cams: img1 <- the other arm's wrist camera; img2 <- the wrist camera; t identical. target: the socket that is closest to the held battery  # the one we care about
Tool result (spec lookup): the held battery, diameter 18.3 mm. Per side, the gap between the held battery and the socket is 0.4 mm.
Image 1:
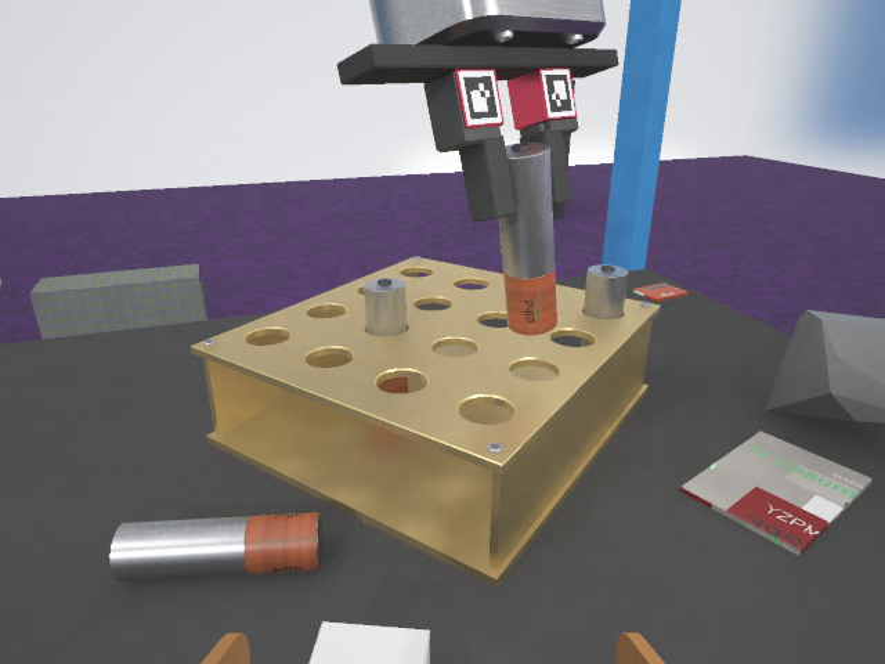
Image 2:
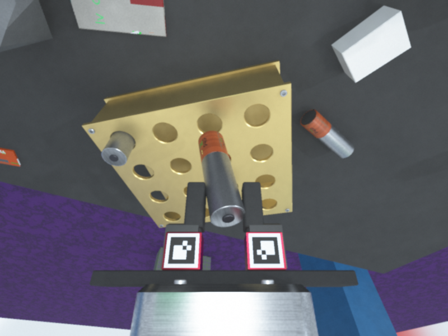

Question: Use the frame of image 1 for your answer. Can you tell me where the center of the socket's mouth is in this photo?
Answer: [534, 368]
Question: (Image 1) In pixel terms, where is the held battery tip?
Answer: [532, 323]
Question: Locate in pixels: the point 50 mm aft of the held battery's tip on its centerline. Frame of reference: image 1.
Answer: [524, 194]
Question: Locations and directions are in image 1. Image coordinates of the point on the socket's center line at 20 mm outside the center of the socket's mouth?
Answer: [537, 321]
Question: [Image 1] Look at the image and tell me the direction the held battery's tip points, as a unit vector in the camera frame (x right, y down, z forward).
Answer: [0.14, 0.86, 0.49]
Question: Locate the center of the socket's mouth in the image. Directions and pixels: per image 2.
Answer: [209, 125]
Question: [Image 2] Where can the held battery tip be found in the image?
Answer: [210, 141]
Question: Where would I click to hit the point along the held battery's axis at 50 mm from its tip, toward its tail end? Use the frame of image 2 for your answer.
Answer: [223, 194]
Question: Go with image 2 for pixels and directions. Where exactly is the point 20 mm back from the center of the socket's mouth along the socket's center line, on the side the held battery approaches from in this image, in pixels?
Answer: [208, 140]
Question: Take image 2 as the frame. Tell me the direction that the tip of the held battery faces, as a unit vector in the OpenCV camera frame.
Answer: [-0.18, -0.68, 0.71]
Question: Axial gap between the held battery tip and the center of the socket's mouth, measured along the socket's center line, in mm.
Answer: 19.2 mm
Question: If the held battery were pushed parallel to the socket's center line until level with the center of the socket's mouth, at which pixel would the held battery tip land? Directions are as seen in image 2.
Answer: [212, 126]
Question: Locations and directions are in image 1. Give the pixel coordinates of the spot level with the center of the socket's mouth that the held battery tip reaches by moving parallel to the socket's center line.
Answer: [529, 369]
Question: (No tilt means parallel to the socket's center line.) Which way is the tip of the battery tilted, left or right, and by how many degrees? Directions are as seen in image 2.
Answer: Left, 10 degrees
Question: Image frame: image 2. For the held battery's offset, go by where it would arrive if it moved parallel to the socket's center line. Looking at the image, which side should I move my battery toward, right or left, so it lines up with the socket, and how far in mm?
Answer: Left, 1.9 mm
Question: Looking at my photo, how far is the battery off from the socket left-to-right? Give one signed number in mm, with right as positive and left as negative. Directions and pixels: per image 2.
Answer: +1.9 mm
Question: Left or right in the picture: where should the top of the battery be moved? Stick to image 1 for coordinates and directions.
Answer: Right
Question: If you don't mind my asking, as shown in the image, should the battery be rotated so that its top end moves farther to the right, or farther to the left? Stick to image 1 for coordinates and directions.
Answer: Its top end should move 6° farther to the right.
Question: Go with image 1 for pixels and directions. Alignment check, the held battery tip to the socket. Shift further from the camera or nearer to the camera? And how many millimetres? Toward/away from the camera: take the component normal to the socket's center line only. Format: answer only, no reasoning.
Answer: further, 0.8 mm
